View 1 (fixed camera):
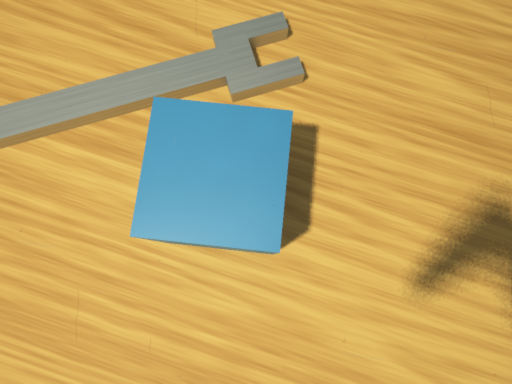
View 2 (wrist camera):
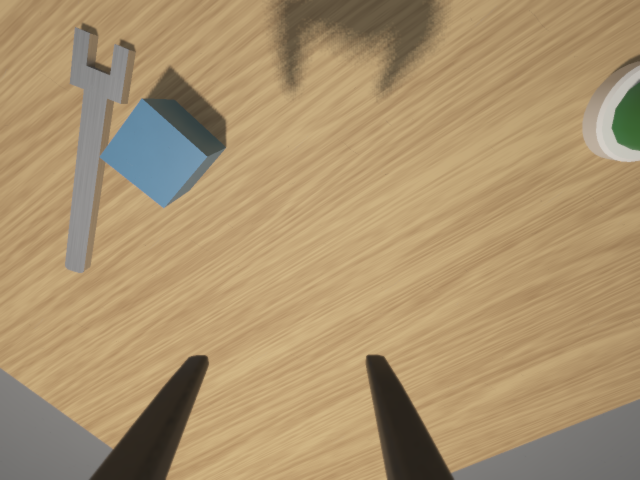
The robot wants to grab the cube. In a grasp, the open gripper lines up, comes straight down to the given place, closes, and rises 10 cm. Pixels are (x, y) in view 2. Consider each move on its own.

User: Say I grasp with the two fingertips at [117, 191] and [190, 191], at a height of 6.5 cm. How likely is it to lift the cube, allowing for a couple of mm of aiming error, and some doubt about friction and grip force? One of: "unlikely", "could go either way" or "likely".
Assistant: unlikely

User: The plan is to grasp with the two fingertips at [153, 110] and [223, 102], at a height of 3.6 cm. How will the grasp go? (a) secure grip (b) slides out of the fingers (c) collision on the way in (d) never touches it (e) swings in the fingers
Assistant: c
